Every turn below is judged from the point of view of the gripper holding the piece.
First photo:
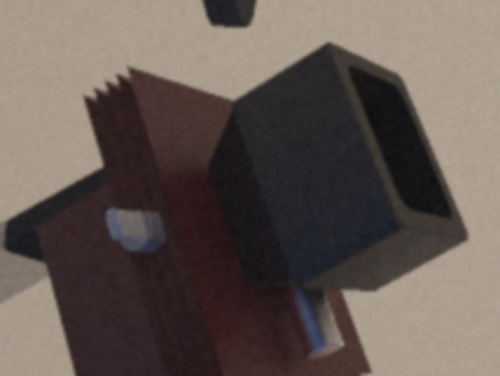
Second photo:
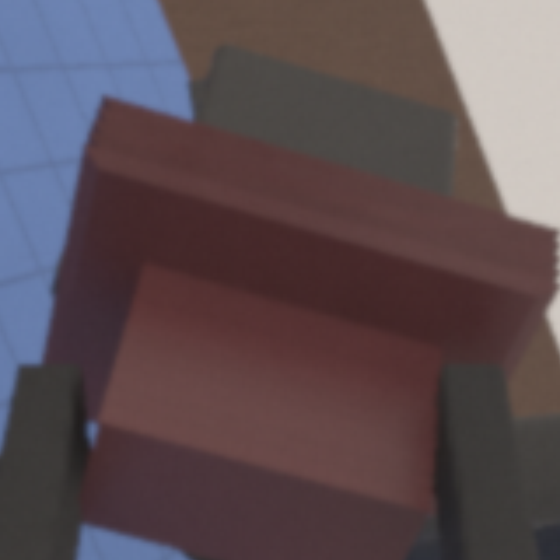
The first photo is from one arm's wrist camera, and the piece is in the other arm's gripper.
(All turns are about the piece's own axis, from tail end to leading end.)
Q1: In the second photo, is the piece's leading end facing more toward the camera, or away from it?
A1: away
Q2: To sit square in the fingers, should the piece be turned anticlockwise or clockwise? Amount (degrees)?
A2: anticlockwise, 14.7°
